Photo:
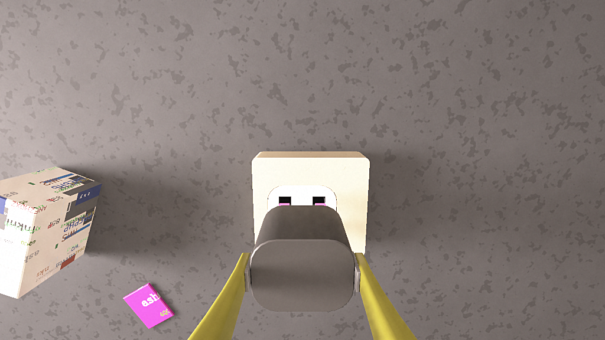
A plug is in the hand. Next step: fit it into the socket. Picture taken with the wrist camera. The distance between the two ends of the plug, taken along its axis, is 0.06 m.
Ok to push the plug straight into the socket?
Yes. It's lined up and straight, so push it straight in.
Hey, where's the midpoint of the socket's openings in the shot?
(302, 214)
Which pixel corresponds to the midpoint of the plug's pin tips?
(302, 220)
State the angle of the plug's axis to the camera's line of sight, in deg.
23°
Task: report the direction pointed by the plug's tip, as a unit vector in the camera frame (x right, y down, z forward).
[0.00, -0.22, 0.97]
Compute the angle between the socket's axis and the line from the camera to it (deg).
22°
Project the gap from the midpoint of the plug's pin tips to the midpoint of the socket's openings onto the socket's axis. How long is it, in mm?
10.9 mm
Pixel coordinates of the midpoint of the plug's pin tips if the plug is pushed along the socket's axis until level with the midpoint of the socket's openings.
(302, 214)
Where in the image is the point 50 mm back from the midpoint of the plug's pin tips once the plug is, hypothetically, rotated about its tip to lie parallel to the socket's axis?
(302, 264)
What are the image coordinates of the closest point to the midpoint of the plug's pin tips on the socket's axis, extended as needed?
(302, 221)
